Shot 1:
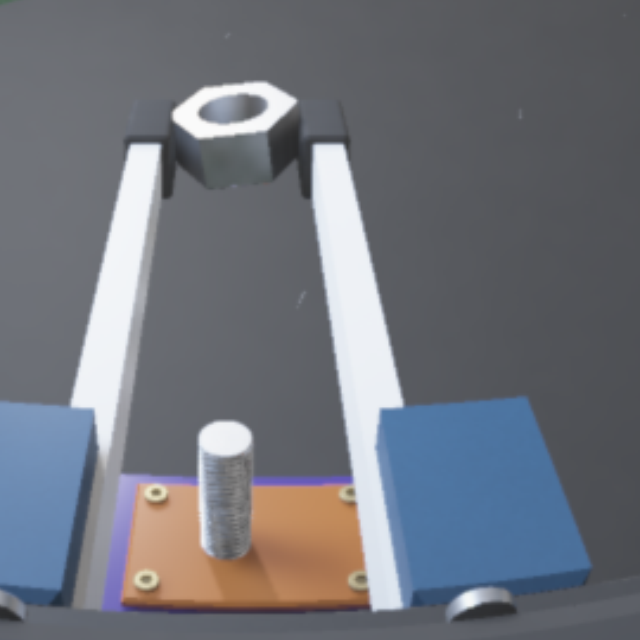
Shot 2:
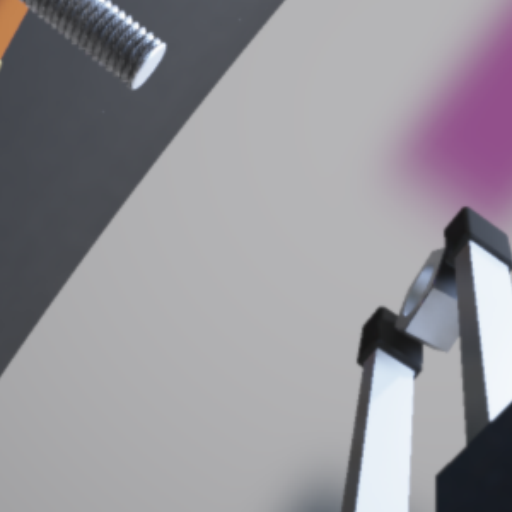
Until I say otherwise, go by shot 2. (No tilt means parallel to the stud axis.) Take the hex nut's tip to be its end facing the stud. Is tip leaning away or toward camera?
away

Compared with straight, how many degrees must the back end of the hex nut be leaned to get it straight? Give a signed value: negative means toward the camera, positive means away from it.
+4°

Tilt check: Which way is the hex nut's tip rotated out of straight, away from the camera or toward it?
The tip is rotated 4° away from the camera.

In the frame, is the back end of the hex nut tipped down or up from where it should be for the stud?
up

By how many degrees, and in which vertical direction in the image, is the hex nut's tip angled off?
7° down

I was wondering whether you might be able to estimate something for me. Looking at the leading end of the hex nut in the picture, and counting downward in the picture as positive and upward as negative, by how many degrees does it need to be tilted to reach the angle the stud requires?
-7°

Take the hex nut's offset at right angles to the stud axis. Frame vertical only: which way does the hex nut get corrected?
Toward the top

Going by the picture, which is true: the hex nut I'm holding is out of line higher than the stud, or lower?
lower

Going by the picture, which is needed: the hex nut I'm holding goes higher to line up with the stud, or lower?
higher

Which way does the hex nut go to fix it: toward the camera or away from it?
Away from the camera, 2.0 mm.
